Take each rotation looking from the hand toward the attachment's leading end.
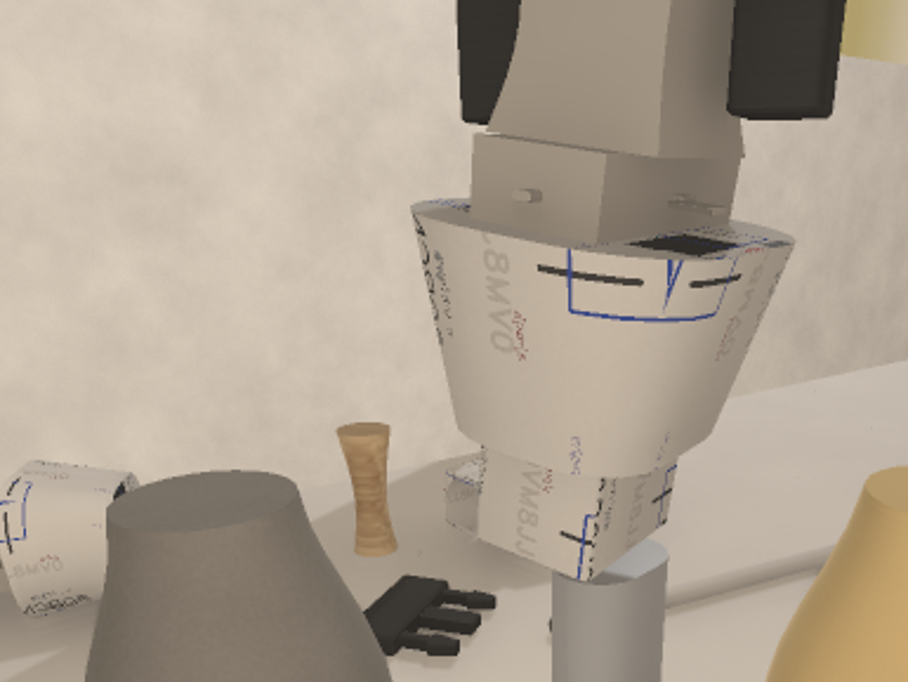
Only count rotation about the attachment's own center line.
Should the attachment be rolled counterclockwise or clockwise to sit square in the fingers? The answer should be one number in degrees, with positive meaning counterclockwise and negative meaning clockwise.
7
